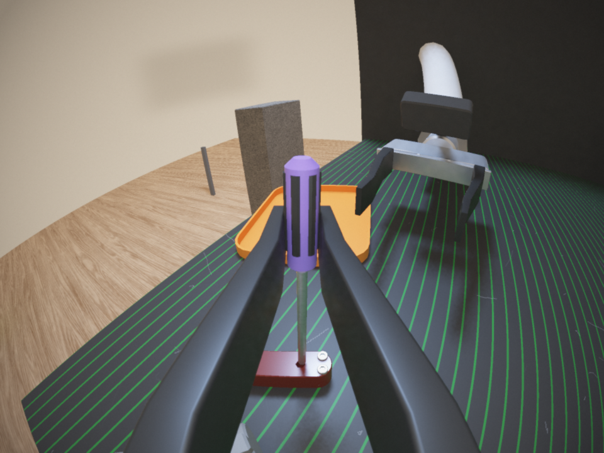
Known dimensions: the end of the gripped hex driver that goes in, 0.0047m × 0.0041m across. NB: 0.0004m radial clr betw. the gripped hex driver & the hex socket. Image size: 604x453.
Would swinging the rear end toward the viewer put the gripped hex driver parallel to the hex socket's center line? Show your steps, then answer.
If it were straight, the gripped hex driver would be seen about 31° from end-on
It's seen about 34° from end-on
Its rear end leans 34 - 31 = 3° away from the viewer, so its lower end points toward the viewer
So: Yes
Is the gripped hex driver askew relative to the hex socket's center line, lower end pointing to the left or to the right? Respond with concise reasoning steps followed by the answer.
Lower end at (302,361)
50 mm back along its center line: (302,302)
If it were straight, that would be at (293,306)
The difference has a component of 9.4 px to the right
At about 2.18 px/mm, that's 9.4 / 2.18 = 4.3 mm
Its rear end leans asin(4.3 / 50) = 5° that way, so its lower end points to the left
So: Left
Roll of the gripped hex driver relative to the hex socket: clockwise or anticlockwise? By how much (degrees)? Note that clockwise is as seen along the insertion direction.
Unclear from this view: probably between 14° clockwise and 22° anticlockwise. A closer look or another angle would help.
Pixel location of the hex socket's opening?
(300,364)
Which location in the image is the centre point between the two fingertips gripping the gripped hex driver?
(302,230)
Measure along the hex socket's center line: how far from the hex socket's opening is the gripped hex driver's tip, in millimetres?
0.3 mm
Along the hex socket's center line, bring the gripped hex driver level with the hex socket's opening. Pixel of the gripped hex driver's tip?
(302,362)
